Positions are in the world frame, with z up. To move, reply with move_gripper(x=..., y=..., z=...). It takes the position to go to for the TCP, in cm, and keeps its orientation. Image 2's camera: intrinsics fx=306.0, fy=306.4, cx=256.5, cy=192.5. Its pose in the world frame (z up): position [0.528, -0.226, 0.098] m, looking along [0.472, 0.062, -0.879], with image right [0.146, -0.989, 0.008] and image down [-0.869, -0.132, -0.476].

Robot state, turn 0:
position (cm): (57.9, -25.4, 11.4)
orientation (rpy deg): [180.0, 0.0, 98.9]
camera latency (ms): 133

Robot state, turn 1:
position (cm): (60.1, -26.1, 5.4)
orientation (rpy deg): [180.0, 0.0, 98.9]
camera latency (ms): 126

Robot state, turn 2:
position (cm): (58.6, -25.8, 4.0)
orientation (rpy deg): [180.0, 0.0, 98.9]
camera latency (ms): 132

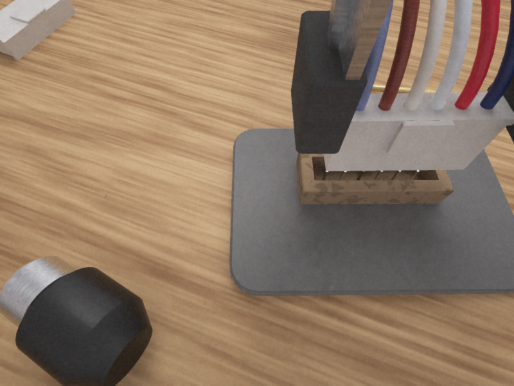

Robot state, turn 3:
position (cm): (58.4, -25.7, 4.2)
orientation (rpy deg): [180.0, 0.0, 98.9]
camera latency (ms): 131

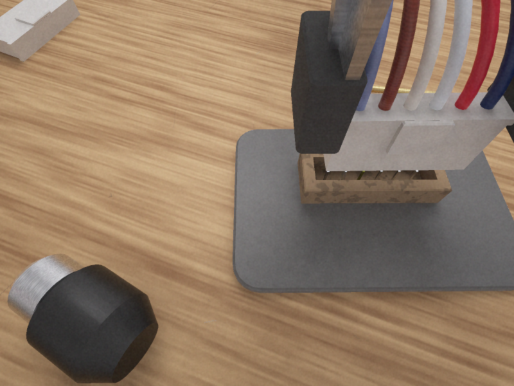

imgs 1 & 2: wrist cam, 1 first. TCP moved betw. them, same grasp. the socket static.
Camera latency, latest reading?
131 ms

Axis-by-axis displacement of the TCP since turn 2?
(-0.2, 0.1, 0.2)

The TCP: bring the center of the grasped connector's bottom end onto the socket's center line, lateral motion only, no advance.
move_gripper(x=58.8, y=-25.6, z=4.2)
